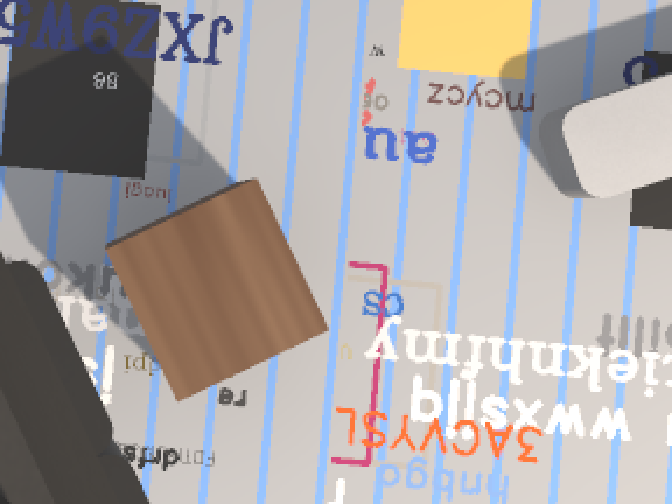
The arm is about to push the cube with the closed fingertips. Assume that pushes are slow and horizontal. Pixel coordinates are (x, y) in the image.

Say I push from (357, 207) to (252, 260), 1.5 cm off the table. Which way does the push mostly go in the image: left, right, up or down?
left

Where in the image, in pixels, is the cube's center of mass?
(209, 283)

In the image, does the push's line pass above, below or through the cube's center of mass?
Through it

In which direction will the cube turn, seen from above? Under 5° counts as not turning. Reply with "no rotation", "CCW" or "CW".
no rotation
